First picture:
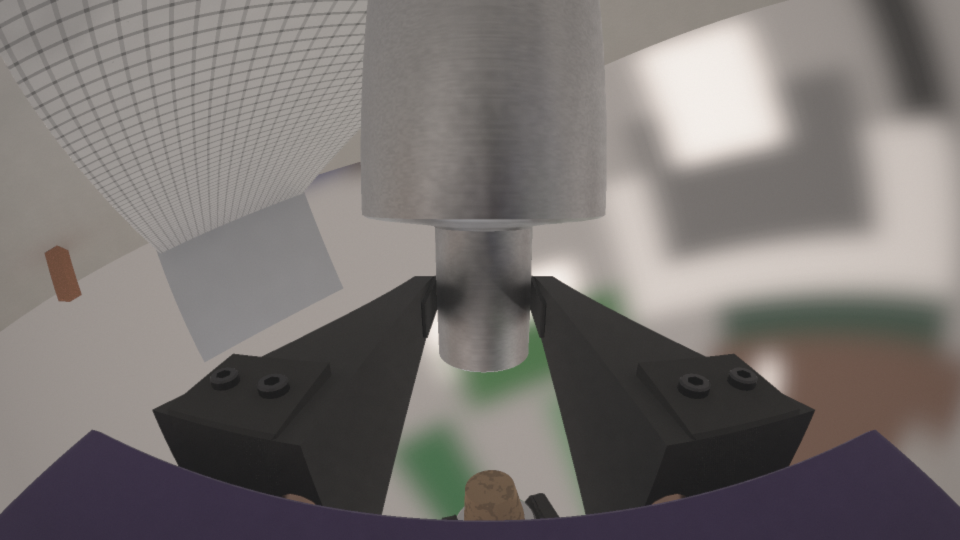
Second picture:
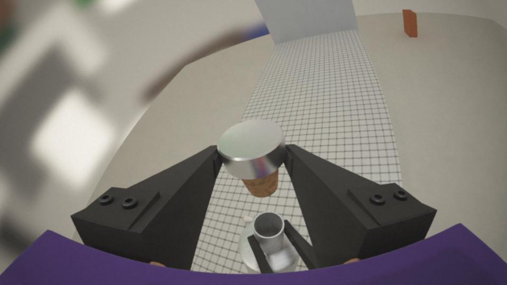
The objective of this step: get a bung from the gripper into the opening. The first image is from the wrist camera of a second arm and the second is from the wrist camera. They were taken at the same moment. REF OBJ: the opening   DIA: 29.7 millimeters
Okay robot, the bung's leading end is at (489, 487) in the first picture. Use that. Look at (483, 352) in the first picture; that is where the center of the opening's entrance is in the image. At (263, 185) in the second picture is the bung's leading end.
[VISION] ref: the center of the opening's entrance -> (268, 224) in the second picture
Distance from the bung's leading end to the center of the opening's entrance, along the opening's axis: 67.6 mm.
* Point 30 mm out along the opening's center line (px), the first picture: (483, 418)
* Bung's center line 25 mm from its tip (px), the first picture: (494, 517)
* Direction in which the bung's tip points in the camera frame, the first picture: [-0.10, -0.95, -0.28]
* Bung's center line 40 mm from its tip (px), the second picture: (251, 144)
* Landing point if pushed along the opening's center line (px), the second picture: (267, 227)
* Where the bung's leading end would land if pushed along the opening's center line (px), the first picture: (491, 355)
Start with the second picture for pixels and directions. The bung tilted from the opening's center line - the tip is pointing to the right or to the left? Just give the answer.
Right
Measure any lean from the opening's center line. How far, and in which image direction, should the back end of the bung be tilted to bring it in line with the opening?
7° to the right
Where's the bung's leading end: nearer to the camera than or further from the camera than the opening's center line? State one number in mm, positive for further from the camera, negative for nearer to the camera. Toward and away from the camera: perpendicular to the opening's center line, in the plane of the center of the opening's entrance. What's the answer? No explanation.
-4
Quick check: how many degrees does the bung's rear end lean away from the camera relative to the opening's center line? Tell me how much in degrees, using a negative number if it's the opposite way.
1
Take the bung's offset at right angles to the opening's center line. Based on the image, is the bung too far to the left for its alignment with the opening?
Yes
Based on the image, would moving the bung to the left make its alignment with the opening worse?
Yes
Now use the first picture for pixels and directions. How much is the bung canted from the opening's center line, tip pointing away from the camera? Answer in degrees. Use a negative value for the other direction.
-3
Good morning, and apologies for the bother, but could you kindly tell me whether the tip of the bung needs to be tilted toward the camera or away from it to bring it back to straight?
Away
